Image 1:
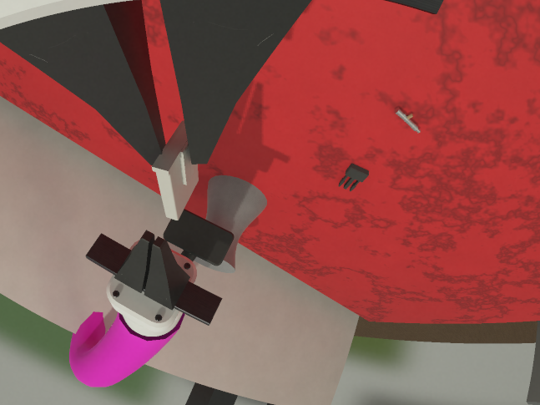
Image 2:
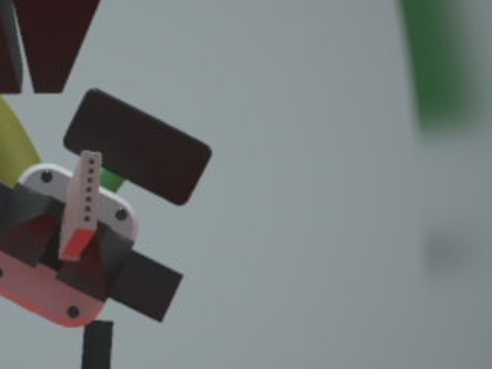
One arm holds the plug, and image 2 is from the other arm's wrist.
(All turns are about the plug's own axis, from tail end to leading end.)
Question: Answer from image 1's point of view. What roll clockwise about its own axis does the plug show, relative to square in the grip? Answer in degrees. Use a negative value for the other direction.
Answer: 21
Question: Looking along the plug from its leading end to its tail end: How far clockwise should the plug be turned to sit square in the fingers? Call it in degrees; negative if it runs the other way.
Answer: 21
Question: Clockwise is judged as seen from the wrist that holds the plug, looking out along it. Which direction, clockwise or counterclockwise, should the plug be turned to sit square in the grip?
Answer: counterclockwise
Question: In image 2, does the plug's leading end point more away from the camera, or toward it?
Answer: toward
